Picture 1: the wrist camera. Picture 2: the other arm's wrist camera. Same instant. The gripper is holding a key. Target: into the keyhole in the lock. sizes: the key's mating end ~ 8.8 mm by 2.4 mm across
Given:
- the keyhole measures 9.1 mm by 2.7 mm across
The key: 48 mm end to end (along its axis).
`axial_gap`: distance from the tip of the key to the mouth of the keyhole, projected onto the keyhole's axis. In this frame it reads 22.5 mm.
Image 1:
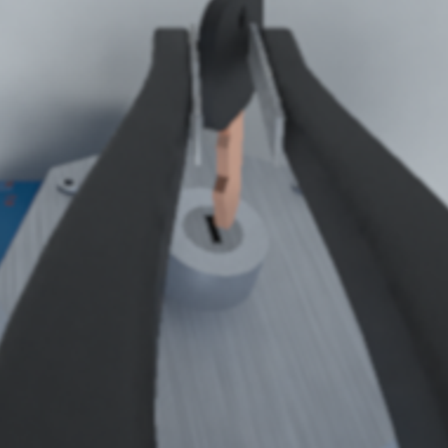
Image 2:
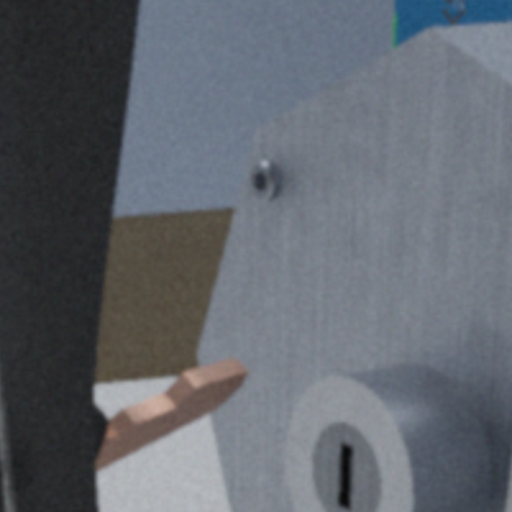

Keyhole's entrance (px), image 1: (213, 228)
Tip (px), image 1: (225, 224)
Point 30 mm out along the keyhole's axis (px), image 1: (244, 132)
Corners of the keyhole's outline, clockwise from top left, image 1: (203, 214), (214, 214), (223, 243), (212, 243)
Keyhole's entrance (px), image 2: (345, 476)
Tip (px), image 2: (239, 371)
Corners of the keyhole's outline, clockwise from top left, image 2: (340, 441), (353, 446), (350, 511), (338, 505)
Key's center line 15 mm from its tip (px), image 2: (146, 419)
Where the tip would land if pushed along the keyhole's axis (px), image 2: (388, 348)
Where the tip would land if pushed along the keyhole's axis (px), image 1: (200, 297)
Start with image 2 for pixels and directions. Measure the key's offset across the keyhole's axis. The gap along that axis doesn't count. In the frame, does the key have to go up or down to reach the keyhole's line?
It has to go down in the frame.
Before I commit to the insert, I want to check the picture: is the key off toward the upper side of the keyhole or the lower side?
It's off toward the upper side in the picture.
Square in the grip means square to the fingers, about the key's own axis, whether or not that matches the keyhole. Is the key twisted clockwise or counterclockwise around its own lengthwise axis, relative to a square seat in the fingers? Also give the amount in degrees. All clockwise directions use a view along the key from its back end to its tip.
25.7 deg clockwise
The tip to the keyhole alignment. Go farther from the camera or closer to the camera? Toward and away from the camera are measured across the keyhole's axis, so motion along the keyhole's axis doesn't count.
Farther
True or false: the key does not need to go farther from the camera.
False
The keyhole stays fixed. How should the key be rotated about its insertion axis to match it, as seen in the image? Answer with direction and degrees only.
counterclockwise 38.2 degrees
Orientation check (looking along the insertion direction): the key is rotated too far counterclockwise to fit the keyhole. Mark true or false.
False
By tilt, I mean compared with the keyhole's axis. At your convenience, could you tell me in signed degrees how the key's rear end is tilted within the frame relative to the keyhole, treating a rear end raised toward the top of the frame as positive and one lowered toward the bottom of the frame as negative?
-15.0°
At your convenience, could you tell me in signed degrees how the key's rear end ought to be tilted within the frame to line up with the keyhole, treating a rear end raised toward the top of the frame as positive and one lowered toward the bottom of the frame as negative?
+15.0°
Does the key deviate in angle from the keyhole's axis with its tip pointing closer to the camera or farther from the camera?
Farther
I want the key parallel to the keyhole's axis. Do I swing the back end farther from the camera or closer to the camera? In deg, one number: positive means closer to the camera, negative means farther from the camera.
-3.6
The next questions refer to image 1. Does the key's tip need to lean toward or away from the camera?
It needs to lean away from the camera.
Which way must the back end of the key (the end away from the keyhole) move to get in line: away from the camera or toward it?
Toward it
